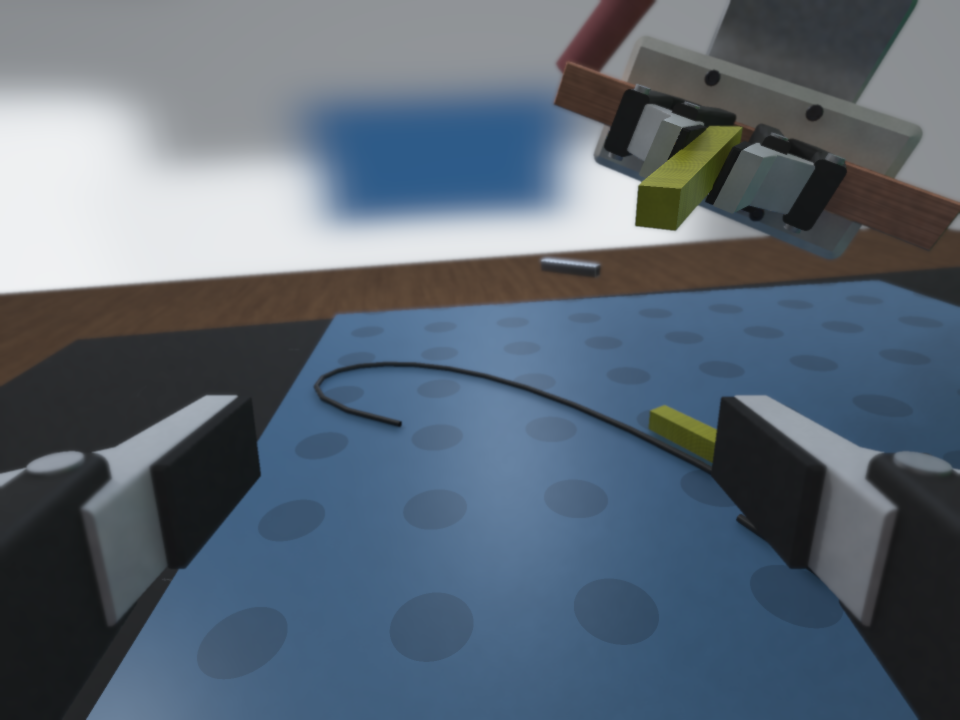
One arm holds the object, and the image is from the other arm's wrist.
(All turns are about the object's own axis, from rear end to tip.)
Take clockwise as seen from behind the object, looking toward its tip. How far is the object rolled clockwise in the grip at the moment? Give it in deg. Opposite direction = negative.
18
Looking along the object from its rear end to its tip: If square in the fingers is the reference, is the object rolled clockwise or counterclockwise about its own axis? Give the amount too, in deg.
Clockwise, 18 degrees
